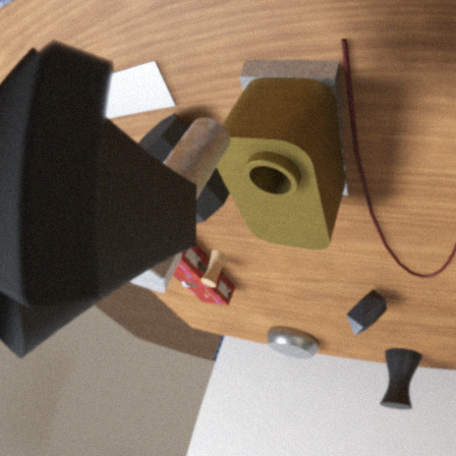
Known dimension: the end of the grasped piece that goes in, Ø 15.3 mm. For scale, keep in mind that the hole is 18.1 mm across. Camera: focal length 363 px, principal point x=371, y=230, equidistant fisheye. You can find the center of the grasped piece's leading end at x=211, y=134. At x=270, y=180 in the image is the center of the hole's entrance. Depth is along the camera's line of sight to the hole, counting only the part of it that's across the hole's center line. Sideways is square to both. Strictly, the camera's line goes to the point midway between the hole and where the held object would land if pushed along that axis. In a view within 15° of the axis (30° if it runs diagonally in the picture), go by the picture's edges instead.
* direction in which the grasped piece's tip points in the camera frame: [0.19, -0.80, 0.57]
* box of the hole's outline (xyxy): [249, 165, 291, 194]
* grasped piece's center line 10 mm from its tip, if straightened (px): x=198, y=156

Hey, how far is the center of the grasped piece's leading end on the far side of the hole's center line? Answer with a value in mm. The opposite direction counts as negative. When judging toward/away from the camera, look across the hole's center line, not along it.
-18

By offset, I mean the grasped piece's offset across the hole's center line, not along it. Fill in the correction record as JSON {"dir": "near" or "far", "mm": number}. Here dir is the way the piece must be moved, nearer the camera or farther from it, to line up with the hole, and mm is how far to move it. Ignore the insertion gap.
{"dir": "far", "mm": 18}
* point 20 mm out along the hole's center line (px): x=253, y=222
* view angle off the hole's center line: 56°
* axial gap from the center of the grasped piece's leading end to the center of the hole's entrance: 6 mm
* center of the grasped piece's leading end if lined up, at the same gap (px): x=265, y=192

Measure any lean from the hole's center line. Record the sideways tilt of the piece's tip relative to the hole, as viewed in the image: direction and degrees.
Right, 4°

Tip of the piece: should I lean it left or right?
Left.
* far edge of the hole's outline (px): x=263, y=190
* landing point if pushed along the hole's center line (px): x=218, y=122
